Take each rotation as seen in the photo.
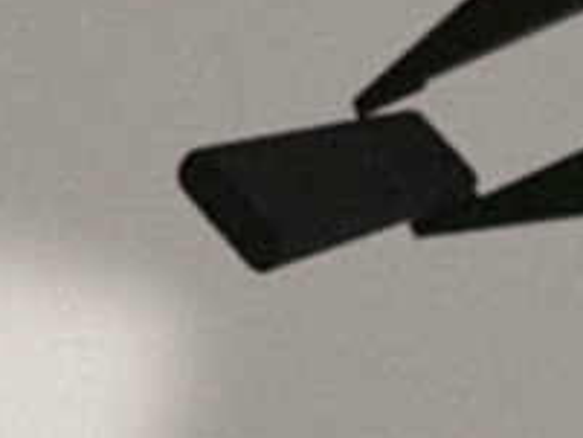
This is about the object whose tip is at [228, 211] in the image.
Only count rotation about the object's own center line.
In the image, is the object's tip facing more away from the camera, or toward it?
toward

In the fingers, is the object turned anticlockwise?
yes
